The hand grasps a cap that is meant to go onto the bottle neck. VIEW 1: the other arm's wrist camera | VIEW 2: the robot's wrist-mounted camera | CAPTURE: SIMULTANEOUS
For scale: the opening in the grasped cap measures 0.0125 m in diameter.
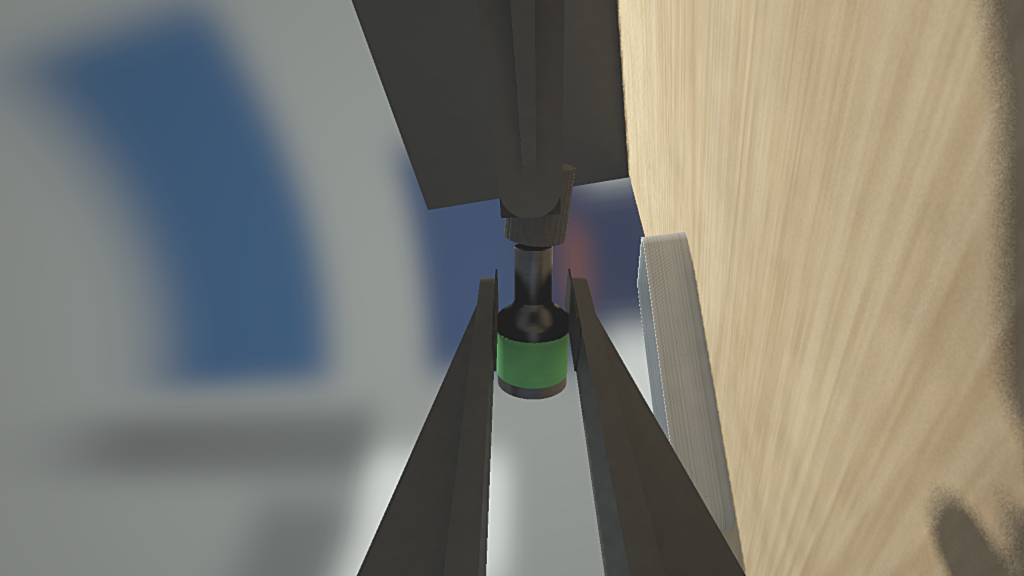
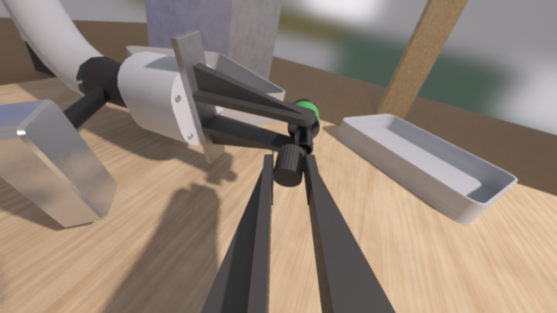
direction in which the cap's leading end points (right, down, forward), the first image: [-0.08, 0.90, 0.42]
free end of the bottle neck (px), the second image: [304, 150]
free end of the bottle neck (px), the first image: [533, 245]
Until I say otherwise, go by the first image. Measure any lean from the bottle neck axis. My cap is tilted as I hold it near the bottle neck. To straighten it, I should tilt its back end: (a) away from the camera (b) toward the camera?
a
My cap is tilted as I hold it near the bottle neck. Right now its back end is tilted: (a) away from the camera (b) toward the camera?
b
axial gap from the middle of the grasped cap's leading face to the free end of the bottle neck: 4.4 mm
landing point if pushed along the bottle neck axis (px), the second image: [291, 149]
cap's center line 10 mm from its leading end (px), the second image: [289, 165]
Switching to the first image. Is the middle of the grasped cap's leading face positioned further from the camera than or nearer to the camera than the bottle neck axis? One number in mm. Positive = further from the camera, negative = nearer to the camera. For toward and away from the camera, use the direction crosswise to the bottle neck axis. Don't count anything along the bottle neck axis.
-7.8
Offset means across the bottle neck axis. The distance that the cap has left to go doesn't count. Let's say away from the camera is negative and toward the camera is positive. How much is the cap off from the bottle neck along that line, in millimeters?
+7.8 mm
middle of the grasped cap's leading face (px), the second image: [291, 153]
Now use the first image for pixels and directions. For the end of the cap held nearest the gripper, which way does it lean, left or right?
right
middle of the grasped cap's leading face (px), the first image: [534, 236]
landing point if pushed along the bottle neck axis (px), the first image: [534, 251]
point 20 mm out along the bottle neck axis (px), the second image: [304, 172]
